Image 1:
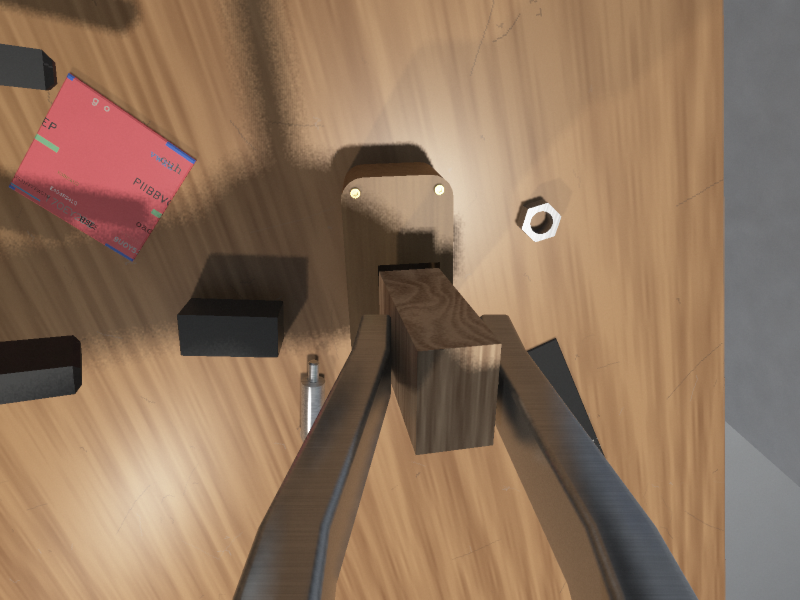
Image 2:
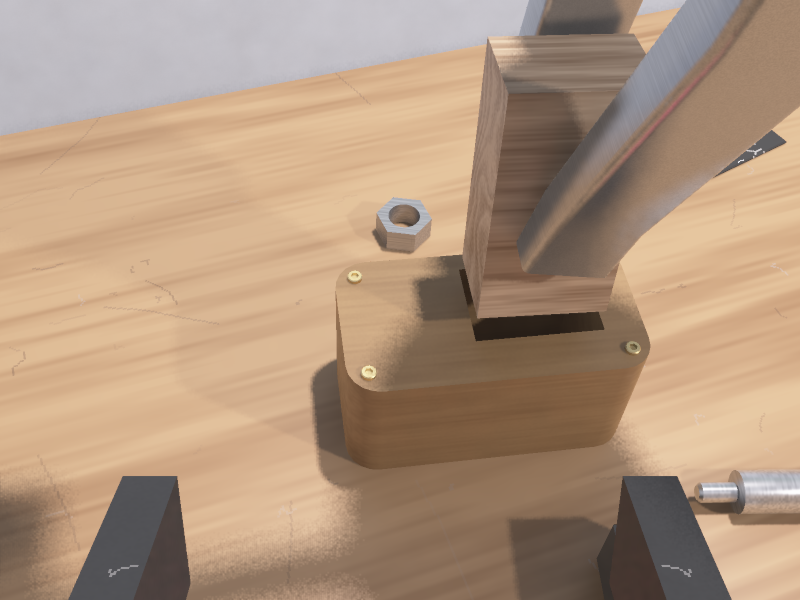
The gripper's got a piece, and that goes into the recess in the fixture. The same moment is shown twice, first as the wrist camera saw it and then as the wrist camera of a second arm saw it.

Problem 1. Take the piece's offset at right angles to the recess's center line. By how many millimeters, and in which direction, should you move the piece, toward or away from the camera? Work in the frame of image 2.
1.5 mm away from the camera
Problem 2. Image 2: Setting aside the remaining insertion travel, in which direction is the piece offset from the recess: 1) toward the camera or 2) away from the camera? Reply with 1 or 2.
1
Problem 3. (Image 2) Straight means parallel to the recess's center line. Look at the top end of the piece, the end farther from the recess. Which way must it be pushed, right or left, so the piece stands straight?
Right
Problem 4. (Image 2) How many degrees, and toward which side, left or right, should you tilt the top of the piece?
2 degrees, right
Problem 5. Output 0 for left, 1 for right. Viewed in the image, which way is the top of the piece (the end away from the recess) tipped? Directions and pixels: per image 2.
0
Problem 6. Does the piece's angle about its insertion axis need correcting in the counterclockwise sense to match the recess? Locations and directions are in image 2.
Yes.
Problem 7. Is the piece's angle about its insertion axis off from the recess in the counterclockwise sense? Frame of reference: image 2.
No.
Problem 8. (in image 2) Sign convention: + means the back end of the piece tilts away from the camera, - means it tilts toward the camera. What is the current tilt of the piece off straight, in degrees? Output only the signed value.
+7
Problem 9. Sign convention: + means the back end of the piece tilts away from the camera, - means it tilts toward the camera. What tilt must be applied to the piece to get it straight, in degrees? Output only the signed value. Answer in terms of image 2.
-7
